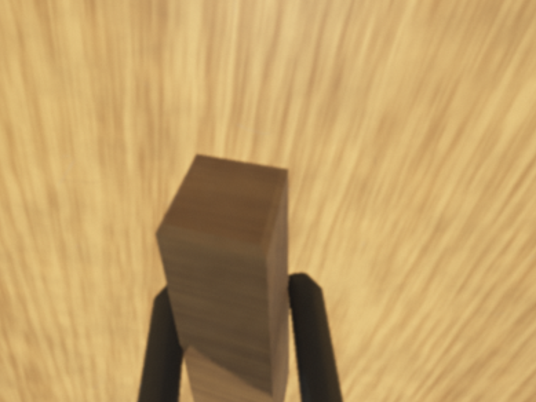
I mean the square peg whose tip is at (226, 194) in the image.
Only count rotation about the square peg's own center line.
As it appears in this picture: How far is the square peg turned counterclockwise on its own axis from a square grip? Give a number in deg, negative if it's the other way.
-17
